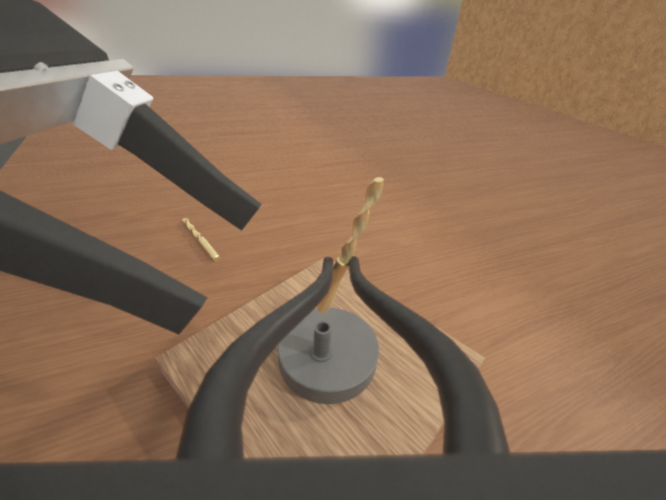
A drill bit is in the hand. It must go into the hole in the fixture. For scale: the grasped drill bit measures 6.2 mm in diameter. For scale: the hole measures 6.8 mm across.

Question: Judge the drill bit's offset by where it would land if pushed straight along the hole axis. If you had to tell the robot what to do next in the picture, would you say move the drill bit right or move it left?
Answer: I'd say move it right.
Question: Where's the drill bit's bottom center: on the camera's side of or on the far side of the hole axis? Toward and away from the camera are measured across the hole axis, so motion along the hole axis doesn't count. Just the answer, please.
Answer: far side
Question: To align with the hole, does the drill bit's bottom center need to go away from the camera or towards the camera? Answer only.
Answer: towards
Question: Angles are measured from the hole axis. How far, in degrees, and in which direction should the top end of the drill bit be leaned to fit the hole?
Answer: 14° to the left
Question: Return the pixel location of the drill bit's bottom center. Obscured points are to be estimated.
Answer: [322, 309]
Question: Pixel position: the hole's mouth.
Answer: [323, 327]
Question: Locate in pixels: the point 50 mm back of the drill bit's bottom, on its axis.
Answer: [354, 234]
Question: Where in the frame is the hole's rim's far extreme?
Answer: [323, 322]
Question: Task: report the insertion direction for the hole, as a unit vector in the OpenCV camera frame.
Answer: [-0.08, 0.80, 0.60]
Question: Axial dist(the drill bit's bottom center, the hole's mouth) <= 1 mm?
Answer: no
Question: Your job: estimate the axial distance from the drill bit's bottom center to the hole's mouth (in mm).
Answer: 12.2 mm
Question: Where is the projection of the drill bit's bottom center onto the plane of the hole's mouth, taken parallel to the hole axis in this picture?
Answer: [321, 324]
